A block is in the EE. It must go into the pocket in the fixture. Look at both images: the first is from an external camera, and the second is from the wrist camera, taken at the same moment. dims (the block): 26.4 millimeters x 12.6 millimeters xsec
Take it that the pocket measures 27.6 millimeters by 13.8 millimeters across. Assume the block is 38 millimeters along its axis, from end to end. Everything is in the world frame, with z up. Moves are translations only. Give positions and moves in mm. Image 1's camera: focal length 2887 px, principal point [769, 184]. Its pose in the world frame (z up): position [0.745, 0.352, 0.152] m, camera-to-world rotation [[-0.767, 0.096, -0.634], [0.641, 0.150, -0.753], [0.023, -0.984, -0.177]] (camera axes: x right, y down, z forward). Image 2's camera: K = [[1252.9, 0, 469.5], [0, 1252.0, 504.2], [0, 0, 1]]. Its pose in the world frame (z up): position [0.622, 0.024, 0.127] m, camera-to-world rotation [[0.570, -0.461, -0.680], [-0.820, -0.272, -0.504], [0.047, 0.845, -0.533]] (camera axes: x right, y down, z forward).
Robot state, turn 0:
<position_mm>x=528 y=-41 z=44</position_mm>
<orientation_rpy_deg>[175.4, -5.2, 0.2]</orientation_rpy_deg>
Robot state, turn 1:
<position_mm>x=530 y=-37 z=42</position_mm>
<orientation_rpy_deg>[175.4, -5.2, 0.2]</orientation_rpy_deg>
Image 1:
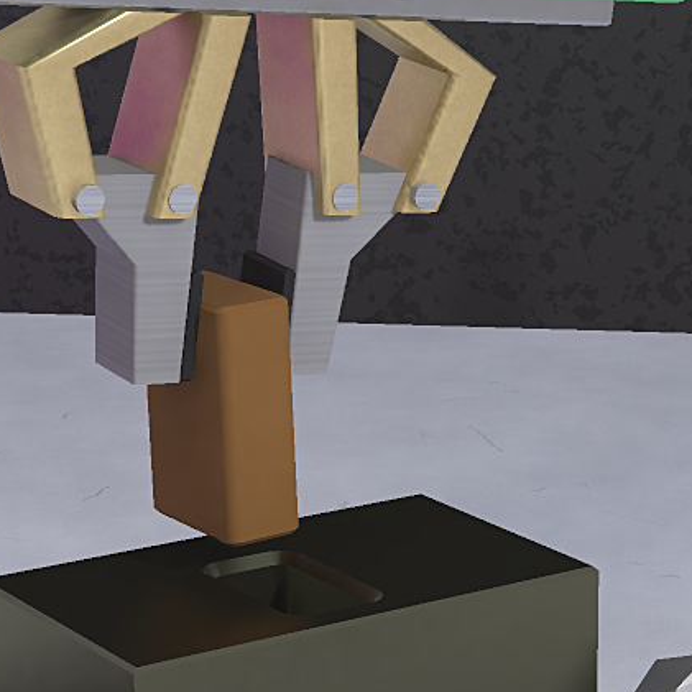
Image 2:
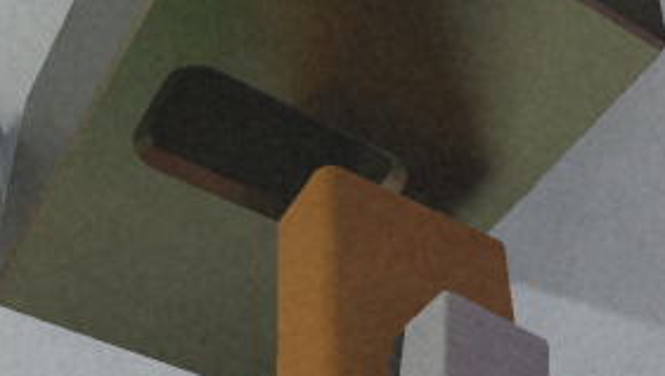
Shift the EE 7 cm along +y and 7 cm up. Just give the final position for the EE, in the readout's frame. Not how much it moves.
x=530 y=33 z=112
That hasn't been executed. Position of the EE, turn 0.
x=528 y=-41 z=44
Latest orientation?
[175.4, -5.2, 0.2]
